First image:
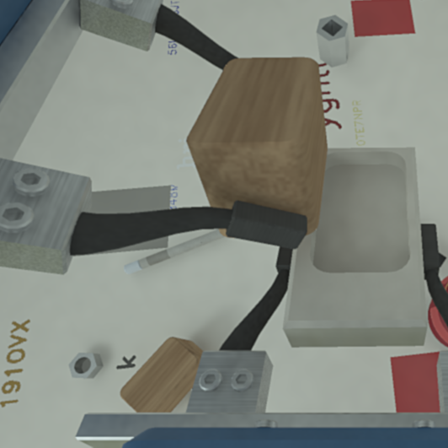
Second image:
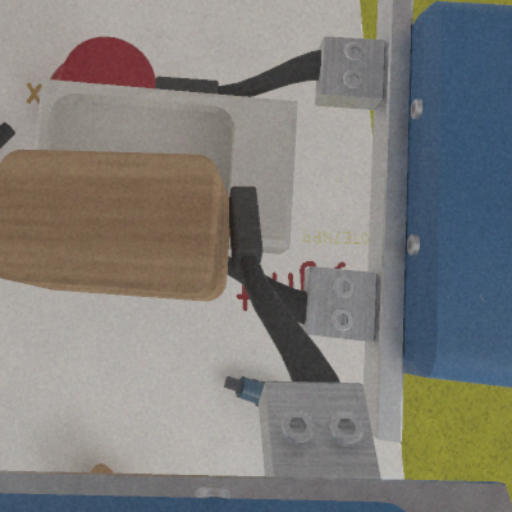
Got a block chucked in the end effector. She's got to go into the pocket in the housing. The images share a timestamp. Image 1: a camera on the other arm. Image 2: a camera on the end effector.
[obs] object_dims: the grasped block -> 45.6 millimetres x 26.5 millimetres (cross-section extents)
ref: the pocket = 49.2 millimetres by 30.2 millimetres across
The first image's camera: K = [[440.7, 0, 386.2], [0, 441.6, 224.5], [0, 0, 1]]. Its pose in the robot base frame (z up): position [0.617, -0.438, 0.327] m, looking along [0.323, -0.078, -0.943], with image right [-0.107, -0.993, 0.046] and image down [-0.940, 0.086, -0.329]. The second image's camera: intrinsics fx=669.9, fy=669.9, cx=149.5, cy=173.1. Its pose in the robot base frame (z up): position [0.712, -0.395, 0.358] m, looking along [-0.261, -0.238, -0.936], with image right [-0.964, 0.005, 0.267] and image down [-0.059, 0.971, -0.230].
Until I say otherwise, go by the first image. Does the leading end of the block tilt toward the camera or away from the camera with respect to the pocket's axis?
Toward
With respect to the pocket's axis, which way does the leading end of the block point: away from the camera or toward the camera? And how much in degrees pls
Toward, 10 deg
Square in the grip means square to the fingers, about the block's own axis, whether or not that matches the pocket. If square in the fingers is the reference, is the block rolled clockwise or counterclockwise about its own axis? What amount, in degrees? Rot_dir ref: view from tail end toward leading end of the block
Clockwise, 4 deg
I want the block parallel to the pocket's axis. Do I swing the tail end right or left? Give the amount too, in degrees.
Left, 2 deg
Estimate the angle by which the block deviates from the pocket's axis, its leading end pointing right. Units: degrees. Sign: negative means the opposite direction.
-2
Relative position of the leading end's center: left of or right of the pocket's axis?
Left
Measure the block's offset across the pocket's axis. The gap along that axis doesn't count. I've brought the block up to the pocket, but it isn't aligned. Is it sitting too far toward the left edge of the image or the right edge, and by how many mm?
The left edge, 23.7 mm
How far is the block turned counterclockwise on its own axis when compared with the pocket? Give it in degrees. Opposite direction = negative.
1
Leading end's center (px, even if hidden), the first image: [279, 185]
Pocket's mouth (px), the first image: [361, 206]
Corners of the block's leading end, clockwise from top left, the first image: [252, 144], [326, 143], [314, 236], [220, 238]
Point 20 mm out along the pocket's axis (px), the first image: [358, 163]
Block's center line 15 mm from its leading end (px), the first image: [270, 142]
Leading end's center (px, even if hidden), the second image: [132, 238]
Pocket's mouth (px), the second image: [138, 153]
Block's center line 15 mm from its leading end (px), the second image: [116, 228]
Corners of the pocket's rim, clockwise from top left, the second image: [52, 91], [236, 107], [228, 219], [37, 201]
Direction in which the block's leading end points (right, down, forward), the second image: [0.20, 0.24, 0.95]
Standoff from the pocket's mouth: 1.24 cm
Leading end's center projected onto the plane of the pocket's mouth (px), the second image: [134, 245]
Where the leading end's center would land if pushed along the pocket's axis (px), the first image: [287, 210]
